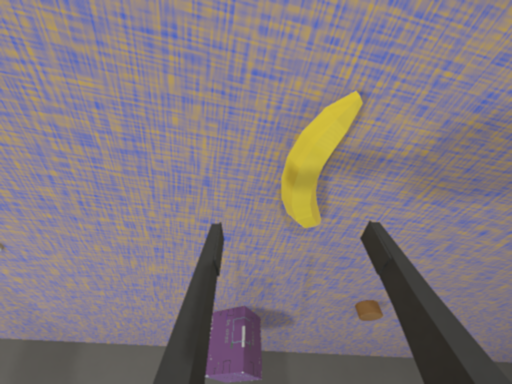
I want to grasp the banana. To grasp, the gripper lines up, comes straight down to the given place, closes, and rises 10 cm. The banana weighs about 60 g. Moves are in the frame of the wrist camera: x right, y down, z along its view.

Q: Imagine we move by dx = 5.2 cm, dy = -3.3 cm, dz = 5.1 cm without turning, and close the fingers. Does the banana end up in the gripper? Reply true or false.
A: false

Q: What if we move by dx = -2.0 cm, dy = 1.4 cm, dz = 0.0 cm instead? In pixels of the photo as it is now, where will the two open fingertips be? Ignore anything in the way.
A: [188, 254] and [329, 253]

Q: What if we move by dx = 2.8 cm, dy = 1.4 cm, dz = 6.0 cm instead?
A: [266, 233] and [359, 232]

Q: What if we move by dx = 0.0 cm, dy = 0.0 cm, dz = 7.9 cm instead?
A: [236, 215] and [321, 214]

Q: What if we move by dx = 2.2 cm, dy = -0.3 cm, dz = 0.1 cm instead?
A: [262, 225] and [402, 223]
